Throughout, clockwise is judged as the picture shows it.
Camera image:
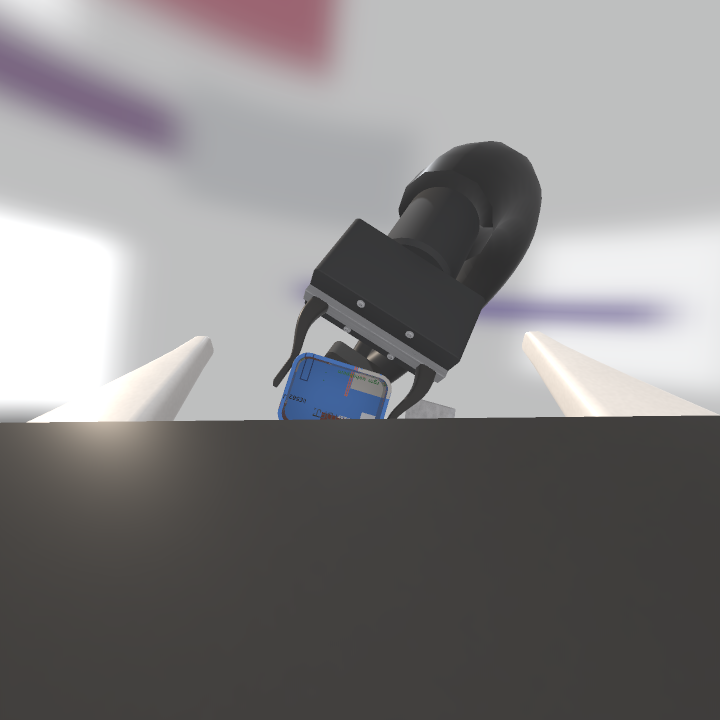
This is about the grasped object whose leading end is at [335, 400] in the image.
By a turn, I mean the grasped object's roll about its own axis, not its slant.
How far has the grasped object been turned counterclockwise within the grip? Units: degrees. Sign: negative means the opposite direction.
15
